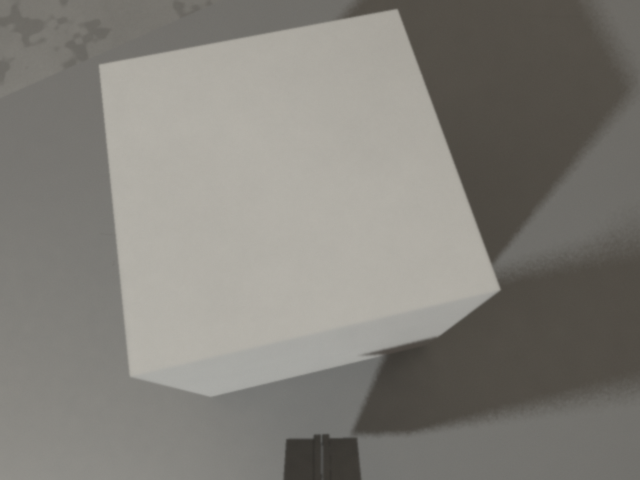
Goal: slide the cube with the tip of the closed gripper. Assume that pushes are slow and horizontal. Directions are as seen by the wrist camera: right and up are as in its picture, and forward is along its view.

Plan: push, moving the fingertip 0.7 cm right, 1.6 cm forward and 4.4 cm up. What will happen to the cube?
It slides, and turns counterclockwise by about 15° (seen from above).
